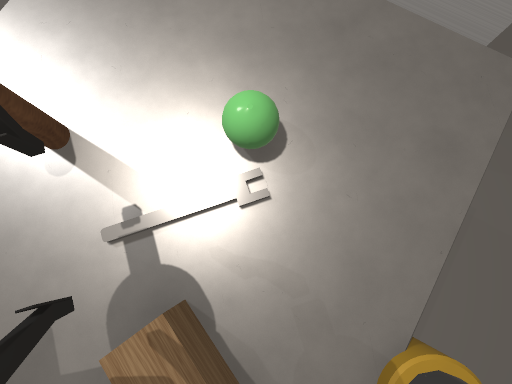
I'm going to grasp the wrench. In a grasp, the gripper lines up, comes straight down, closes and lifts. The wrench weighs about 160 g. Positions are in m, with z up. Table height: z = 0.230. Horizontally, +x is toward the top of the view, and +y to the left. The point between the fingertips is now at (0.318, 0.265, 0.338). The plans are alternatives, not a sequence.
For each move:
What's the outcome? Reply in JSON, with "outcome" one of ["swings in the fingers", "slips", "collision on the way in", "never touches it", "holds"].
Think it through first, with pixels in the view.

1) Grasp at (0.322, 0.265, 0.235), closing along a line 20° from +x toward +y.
Open fingertips: (112, 184) and (136, 276)
Their height above the table: 0.005 m
Way in: clear.
The fingers overlap it by 0.003 m from their tips.
Width at the pads: 0.013 m
Once gripped, the pads press on it head-on.
Weight: about 160 g
Center of mass: (192, 206), 0.069 m horizontally from the middle of where it's gripped
The pads can hold that.
Answer: {"outcome": "holds"}

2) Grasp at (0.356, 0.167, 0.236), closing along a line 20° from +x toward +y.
Open fingertips: (211, 151) and (242, 239)
Their height above the table: 0.006 m
Way in: clear.
The fingers overlap it by 0.002 m from their tips.
Width at the pads: 0.013 m
Once gripped, the pads press on it head-on.
Weight: about 160 g
Center of mass: (192, 206), 0.035 m horizontally from the middle of where it's gripped
The pads can hold that.
Answer: {"outcome": "holds"}

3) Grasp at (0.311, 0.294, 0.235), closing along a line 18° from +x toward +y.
Open fingertips: (84, 194) and (104, 288)
Their height above the table: 0.005 m
Way in: clear.
Between the pads: nothing. They close 0.004 m to the side of it.
Answer: {"outcome": "never touches it"}

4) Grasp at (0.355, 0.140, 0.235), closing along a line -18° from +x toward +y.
Open fingertips: (239, 240) and (269, 151)
Their height above the table: 0.005 m
Way in: a finger hits the ball at (268, 127).
Answer: {"outcome": "collision on the way in"}
